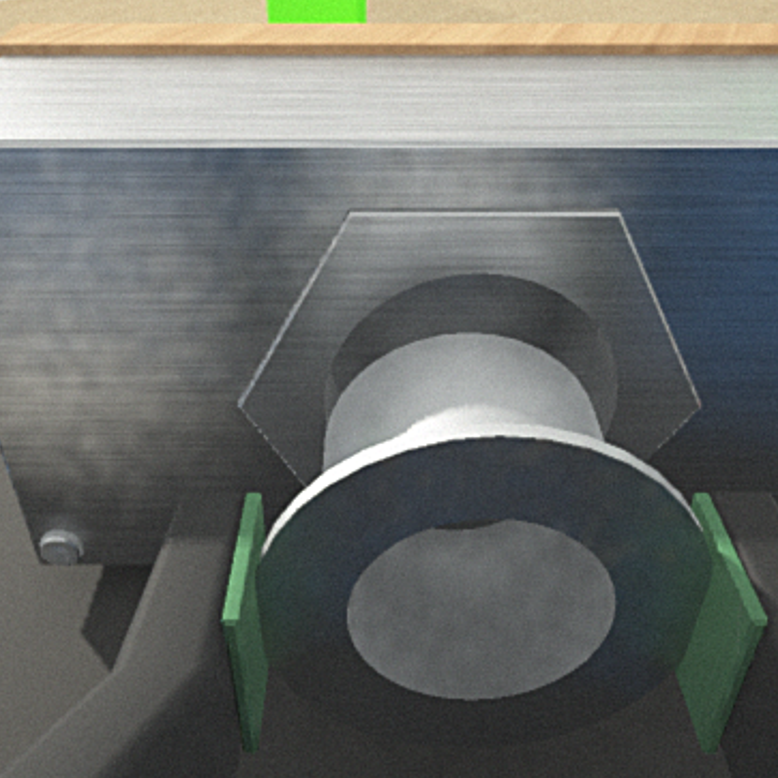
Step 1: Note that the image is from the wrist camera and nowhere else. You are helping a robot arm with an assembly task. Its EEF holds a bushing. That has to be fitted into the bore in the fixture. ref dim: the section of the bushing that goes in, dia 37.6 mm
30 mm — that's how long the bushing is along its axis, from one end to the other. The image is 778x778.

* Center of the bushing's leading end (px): (460, 451)
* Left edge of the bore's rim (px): (327, 425)
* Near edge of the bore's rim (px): (454, 275)
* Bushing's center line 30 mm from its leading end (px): (480, 616)
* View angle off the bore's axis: 35°
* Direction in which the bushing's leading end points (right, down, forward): [0.00, -0.62, 0.78]
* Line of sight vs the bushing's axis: 38°
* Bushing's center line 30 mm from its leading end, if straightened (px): (479, 616)
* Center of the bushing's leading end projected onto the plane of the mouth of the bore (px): (455, 408)
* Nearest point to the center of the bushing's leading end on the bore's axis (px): (476, 449)
